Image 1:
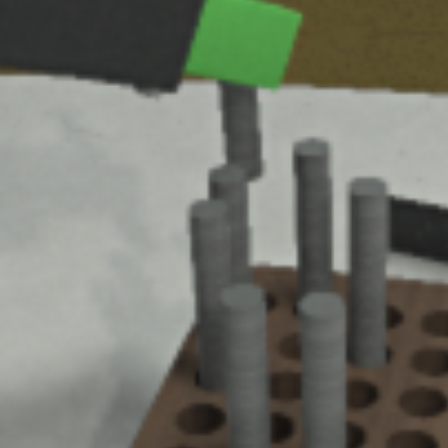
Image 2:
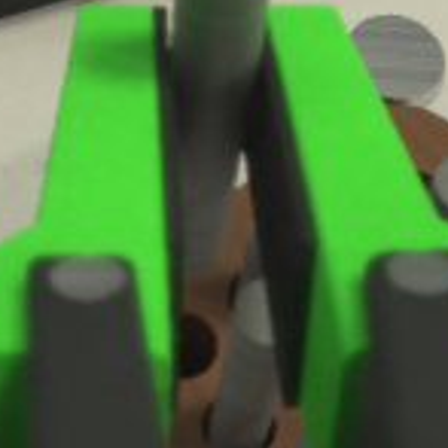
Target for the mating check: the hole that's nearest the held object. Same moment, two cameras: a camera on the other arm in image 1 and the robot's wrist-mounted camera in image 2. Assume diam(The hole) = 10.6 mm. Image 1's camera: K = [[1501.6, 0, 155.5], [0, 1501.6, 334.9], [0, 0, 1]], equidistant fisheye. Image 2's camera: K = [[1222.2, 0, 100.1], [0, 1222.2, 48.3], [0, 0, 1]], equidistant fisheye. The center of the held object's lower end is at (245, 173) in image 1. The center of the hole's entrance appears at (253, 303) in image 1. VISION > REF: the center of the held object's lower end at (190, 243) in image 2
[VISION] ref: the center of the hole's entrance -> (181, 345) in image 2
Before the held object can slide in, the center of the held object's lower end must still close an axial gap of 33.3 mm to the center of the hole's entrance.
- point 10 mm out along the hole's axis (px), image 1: (251, 265)
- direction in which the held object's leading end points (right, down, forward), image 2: [0.01, 0.55, 0.84]
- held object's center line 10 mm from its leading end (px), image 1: (241, 132)
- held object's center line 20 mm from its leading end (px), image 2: (200, 166)
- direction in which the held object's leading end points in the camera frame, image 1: [0.10, 0.80, 0.59]
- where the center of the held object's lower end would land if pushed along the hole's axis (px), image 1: (251, 303)
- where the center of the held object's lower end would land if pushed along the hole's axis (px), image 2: (179, 346)
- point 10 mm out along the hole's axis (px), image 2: (184, 318)
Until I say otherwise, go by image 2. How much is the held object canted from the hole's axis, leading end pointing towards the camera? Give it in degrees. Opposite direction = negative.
-2
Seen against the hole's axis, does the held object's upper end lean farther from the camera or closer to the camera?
closer
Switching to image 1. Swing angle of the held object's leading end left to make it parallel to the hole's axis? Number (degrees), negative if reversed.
2
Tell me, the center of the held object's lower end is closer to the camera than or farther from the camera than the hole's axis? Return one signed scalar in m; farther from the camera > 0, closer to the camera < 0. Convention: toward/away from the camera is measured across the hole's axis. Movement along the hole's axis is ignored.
0.000
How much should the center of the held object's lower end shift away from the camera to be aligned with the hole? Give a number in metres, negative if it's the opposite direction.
0.000
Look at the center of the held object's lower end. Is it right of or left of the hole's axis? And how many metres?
0.000 m
